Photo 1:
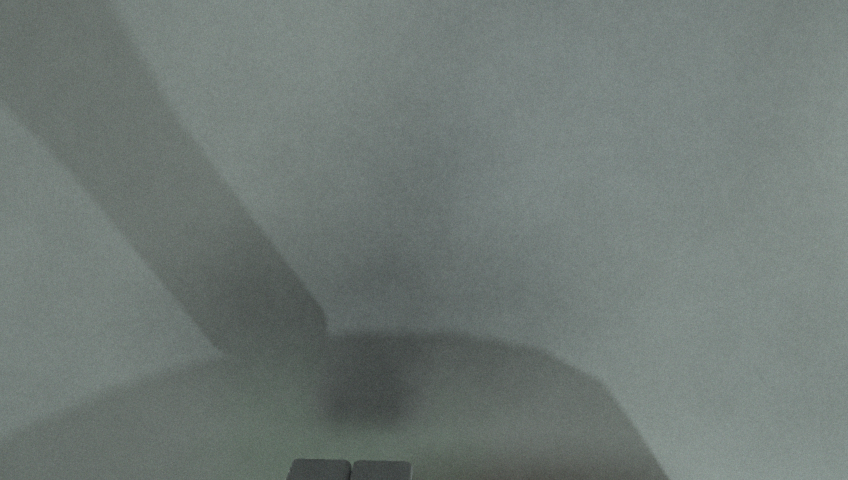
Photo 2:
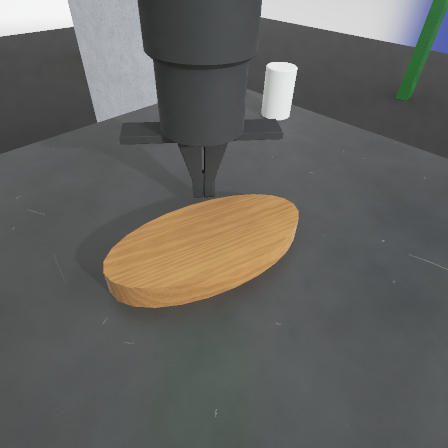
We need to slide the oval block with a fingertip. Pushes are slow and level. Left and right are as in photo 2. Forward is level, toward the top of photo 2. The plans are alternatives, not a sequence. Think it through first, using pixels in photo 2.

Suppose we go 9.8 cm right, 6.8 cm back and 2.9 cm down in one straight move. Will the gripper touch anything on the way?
Path of the gripper's tip: [203, 195] to [325, 280]
Height above the table: 1.1 cm to -1.8 cm
After 1.8 cm, a finger hits the oval block at [231, 195].
Answer: Yes.

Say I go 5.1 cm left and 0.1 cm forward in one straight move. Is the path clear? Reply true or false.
Path of the gripper's tip: [203, 195] to [145, 193]
Height above the table: 1.1 cm to 1.1 cm
Nothing is in the way.
Answer: true

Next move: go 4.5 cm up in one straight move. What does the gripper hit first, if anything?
Path of the gripper's tip: [203, 195] to [202, 148]
Height above the table: 1.1 cm to 5.6 cm
Nothing is in the way.
Answer: Nothing
